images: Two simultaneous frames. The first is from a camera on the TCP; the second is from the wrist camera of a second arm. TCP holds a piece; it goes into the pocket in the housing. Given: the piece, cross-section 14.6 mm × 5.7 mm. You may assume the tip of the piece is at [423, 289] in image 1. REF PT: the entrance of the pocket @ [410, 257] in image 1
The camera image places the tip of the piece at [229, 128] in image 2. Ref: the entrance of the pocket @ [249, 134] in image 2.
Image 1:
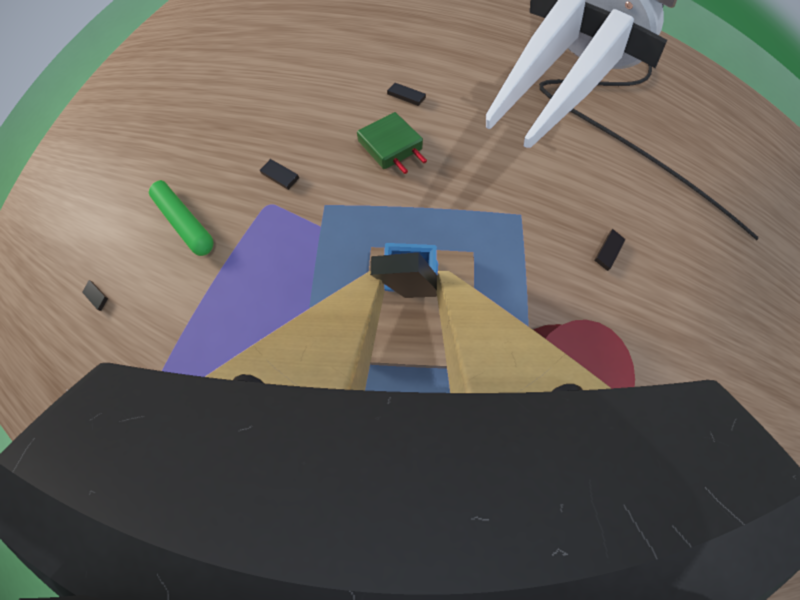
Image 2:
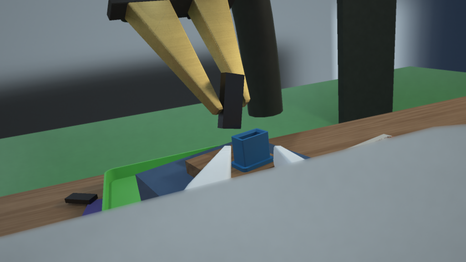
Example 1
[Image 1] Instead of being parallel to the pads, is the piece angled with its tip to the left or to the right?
right
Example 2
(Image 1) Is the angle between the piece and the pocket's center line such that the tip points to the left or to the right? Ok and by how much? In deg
right, 16 degrees
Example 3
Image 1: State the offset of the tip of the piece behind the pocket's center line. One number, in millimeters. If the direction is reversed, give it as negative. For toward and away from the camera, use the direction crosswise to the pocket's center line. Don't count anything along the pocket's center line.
-13.9
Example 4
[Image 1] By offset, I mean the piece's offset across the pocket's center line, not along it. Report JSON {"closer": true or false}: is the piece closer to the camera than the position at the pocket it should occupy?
{"closer": true}
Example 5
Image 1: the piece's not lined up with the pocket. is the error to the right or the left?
to the right
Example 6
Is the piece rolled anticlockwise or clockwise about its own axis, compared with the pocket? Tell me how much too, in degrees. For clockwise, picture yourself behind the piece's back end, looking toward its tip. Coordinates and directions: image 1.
anticlockwise, 1 degree
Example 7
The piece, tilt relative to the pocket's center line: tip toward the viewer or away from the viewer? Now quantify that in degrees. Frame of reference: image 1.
away, 7 degrees
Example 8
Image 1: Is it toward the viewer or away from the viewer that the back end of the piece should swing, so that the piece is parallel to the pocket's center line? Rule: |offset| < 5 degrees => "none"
away
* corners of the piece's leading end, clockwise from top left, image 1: [405, 283], [442, 281], [442, 296], [405, 298]
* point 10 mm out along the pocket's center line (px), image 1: [410, 246]
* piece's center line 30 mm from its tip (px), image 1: [399, 268]
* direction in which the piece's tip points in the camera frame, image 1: [0.30, 0.19, 0.93]
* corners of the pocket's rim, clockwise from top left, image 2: [236, 136], [256, 129], [262, 131], [242, 138]
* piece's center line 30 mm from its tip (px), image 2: [232, 81]
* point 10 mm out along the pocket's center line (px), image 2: [248, 118]
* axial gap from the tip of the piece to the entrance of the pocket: 2.5 mm
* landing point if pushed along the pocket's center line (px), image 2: [229, 132]
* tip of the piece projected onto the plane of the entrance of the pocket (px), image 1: [423, 291]
